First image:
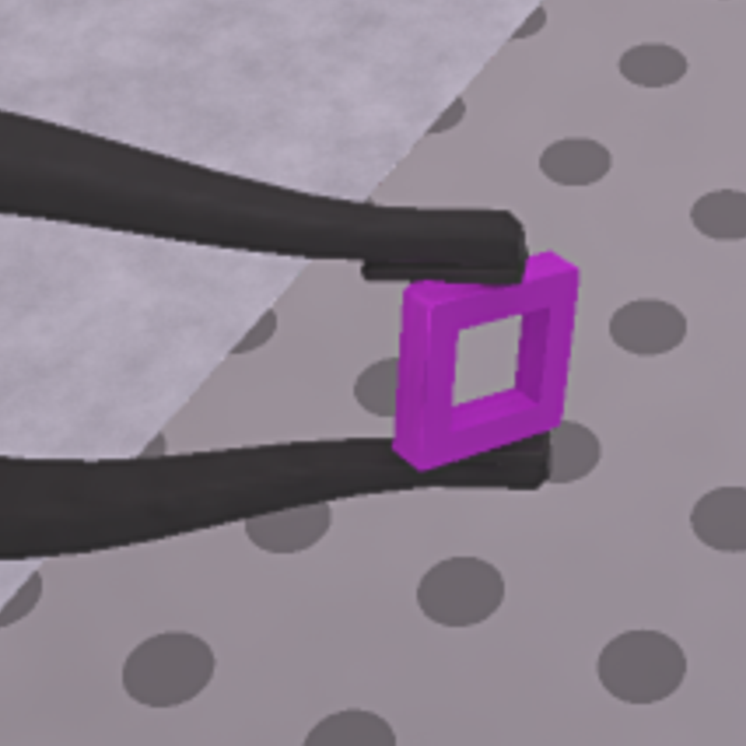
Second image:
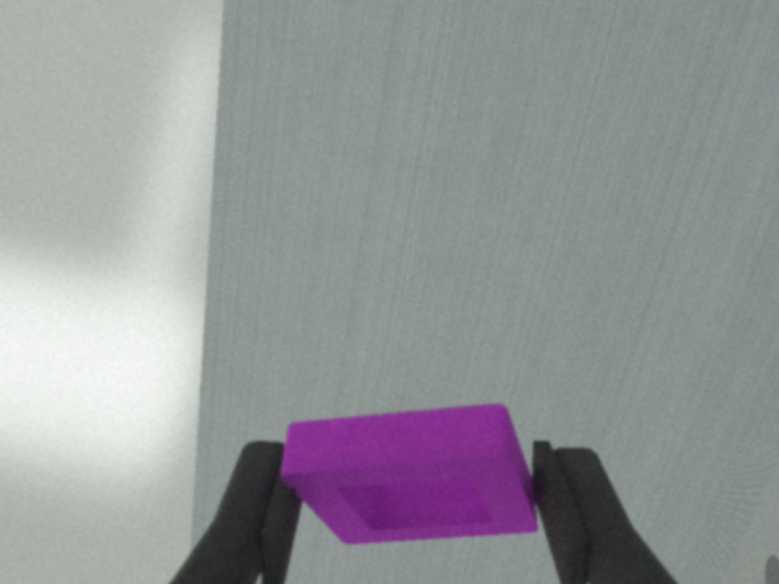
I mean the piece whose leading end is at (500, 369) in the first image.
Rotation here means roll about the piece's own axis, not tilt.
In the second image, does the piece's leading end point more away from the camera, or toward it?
Away
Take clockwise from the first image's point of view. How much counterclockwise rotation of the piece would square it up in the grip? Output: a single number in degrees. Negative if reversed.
15
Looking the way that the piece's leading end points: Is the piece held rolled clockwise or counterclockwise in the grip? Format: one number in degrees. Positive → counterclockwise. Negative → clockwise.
15
